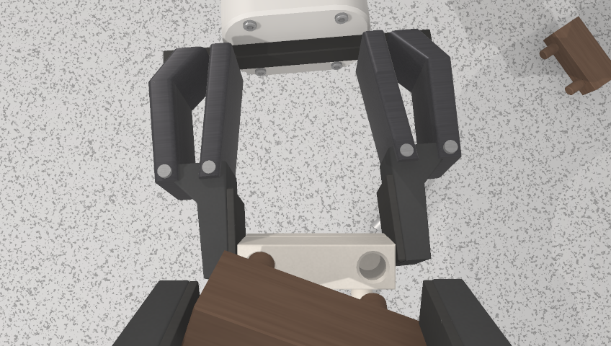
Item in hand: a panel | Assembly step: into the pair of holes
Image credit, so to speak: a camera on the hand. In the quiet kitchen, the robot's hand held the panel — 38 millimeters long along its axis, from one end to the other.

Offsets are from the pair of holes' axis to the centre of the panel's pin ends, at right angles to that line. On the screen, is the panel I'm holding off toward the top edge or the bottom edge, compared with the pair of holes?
bottom
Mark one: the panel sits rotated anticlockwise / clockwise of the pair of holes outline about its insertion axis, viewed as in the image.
clockwise
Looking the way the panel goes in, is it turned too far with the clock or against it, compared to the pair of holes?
With it
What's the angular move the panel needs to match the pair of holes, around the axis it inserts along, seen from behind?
21 degrees counterclockwise
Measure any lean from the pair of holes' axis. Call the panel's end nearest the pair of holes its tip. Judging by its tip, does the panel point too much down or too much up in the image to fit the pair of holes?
up
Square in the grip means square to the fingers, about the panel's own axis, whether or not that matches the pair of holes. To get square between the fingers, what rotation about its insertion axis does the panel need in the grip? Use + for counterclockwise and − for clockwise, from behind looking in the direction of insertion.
21°
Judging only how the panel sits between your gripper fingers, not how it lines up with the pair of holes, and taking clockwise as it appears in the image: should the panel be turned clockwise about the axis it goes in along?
No
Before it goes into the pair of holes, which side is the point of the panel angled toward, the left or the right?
It's angled toward the right.
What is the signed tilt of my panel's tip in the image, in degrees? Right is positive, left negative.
4°
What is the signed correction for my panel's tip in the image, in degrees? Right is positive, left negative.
-4°
